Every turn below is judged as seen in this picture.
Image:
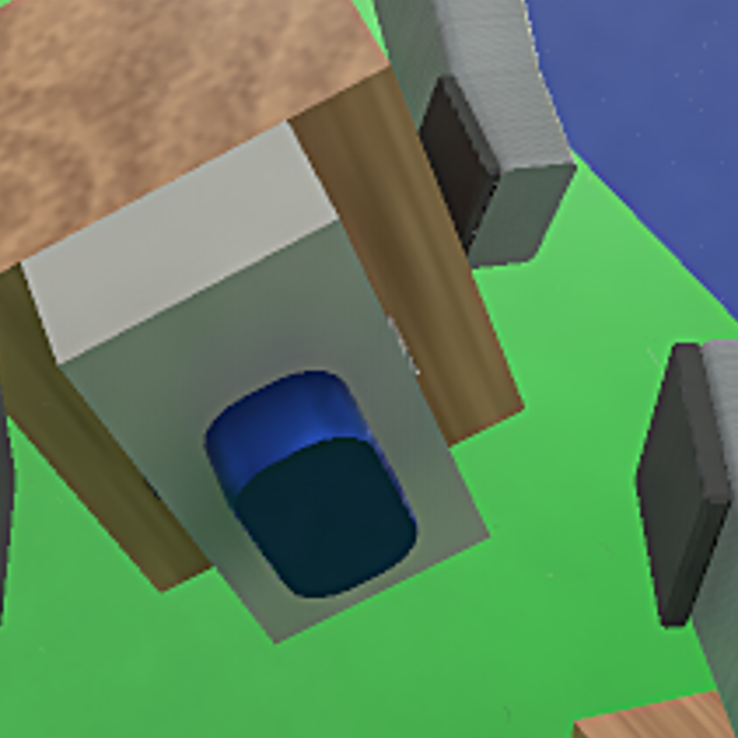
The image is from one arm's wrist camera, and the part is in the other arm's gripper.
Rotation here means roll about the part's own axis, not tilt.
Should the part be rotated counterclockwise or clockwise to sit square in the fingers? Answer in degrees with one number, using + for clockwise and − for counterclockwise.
30
